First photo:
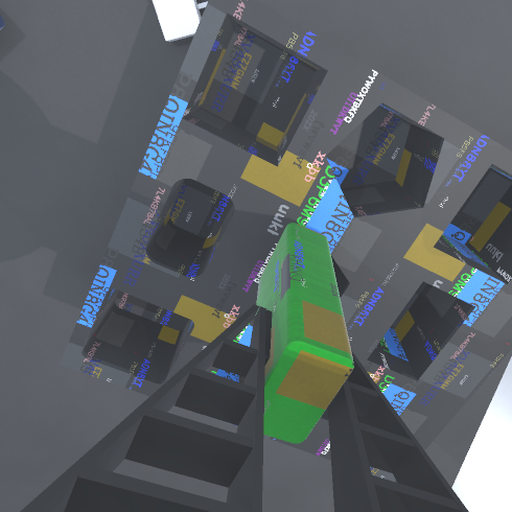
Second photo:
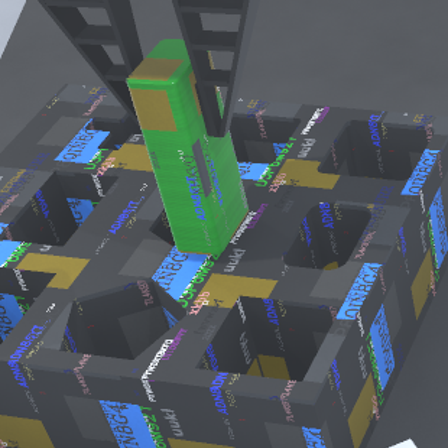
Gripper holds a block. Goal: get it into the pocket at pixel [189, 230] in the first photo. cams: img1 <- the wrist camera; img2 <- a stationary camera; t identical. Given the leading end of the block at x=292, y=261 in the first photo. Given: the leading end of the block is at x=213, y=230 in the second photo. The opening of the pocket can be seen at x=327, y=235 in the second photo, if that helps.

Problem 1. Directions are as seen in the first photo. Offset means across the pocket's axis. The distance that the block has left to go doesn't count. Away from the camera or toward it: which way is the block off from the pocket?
away
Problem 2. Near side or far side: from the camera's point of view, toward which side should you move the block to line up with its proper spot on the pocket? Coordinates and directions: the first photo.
Near side
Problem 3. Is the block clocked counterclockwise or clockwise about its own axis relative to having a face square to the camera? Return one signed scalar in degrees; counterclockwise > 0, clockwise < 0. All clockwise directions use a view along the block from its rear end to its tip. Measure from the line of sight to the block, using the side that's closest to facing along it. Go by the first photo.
-27
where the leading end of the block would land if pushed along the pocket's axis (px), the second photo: x=215, y=236
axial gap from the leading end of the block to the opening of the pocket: 2.3 mm
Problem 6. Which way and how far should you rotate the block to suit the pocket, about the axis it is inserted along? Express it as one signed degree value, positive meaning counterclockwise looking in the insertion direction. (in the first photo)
-3°
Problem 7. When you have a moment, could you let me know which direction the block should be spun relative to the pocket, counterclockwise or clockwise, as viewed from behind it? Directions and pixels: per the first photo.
Clockwise
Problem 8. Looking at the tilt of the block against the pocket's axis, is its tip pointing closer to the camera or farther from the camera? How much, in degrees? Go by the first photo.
3 deg closer
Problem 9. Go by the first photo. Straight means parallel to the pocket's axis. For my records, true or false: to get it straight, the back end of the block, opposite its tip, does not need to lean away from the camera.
True
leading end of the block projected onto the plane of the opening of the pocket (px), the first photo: x=292, y=258
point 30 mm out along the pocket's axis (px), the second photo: x=308, y=151
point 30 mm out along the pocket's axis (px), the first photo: x=166, y=275
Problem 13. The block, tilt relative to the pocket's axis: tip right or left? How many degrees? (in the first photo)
1 deg right
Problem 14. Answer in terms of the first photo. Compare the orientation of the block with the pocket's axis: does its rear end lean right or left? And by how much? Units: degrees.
1 deg left
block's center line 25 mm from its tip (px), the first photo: x=294, y=306
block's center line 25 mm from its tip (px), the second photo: x=194, y=158
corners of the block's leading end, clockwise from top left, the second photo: x=207, y=205, x=251, y=208, x=220, y=256, x=174, y=252
